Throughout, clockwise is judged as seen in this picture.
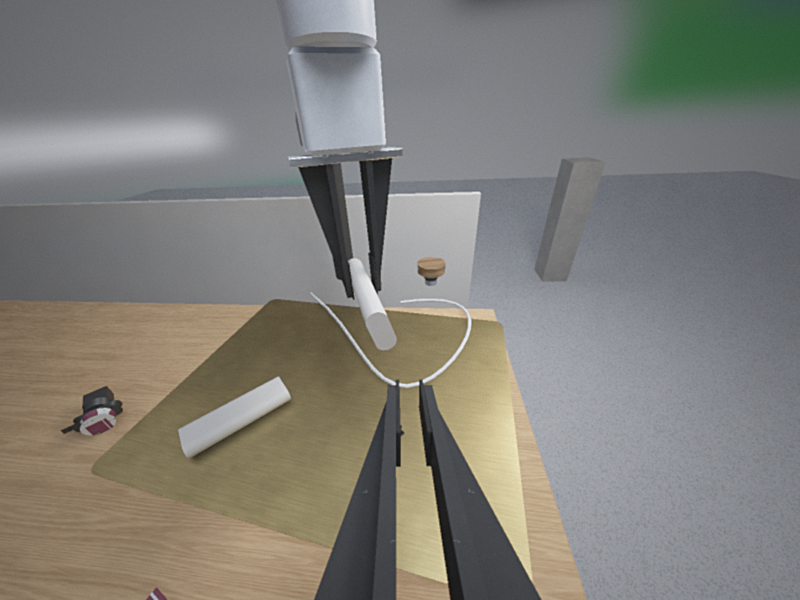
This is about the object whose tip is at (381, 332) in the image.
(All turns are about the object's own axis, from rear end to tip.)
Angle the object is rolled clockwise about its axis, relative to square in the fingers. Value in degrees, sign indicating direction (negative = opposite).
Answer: -15
